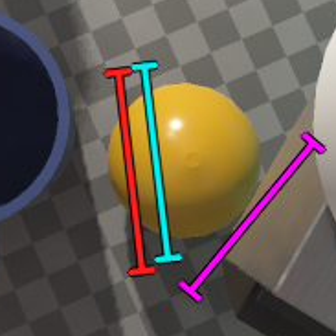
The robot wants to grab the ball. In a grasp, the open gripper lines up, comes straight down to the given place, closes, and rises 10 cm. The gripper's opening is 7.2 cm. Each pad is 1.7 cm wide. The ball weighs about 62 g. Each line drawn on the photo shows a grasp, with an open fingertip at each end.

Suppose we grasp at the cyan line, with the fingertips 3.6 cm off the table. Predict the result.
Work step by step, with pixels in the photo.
Open fingertips: (144, 66) and (168, 258)
Way in: clear.
The fingers overlap it by 2.2 cm from their tips.
Width at the pads: 5.5 cm
Once gripped, the pads press on it about 10° from head-on.
Weight: about 62 g
Center of mass: (183, 160), 1.1 cm horizontally from the middle of where it's gripped
The pads can hold that.
Answer: It's held firmly, and lifts cleanly.
